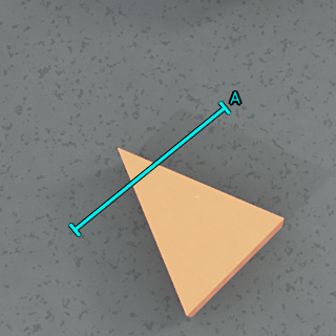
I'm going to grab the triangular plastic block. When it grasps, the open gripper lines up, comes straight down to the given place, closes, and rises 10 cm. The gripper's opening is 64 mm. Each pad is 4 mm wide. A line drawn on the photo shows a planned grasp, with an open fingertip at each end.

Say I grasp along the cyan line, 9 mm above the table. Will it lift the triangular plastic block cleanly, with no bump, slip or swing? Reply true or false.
true
